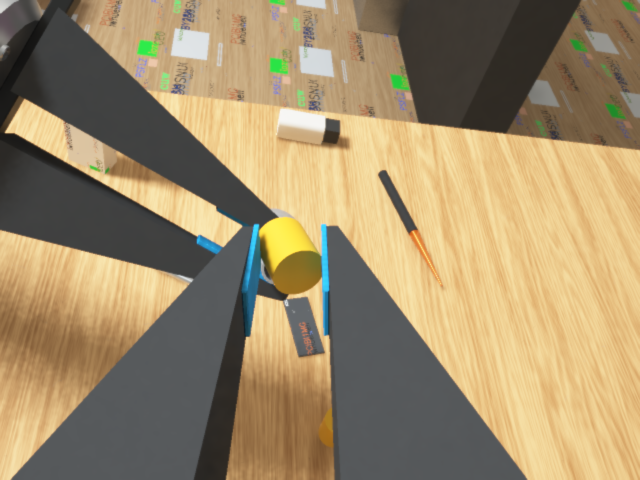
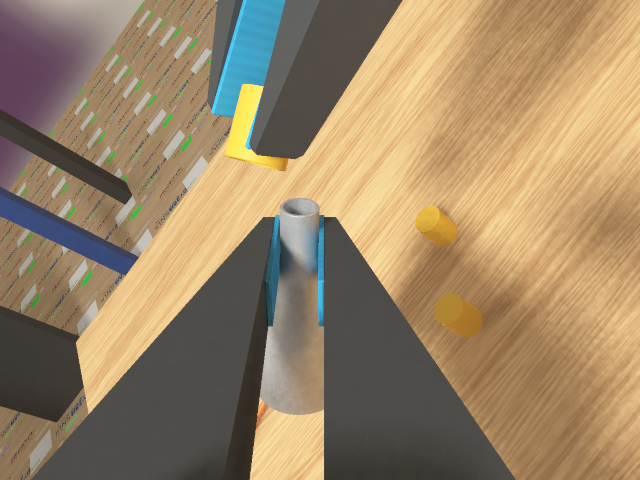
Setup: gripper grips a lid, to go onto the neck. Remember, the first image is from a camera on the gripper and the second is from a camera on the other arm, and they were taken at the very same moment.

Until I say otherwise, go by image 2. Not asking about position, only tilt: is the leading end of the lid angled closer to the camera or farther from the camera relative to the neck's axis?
closer
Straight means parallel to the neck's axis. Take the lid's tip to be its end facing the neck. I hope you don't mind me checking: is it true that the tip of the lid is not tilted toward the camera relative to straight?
No
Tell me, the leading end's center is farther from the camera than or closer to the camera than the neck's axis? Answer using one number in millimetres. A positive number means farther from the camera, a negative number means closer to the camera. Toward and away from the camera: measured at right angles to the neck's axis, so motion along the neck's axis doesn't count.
-5.8
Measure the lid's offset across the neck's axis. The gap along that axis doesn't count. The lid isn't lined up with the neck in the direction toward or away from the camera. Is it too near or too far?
Too near
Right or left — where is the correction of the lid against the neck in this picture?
Right
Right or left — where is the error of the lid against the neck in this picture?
Left
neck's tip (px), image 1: [277, 268]
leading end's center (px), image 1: [279, 238]
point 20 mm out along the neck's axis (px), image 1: [279, 280]
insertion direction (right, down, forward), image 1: [-0.12, -0.13, 0.98]
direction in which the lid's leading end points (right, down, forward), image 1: [-0.37, -0.54, 0.75]
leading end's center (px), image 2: [255, 163]
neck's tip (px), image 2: [299, 206]
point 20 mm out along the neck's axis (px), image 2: [299, 141]
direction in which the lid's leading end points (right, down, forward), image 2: [-0.25, 0.97, 0.05]
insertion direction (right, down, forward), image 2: [-0.02, 0.86, 0.52]
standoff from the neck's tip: 16.4 mm
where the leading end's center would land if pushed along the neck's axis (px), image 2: [257, 217]
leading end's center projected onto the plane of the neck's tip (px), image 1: [277, 231]
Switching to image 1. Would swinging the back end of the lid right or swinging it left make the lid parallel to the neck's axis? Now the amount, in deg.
16° left
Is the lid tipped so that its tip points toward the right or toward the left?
Its tip points toward the left.
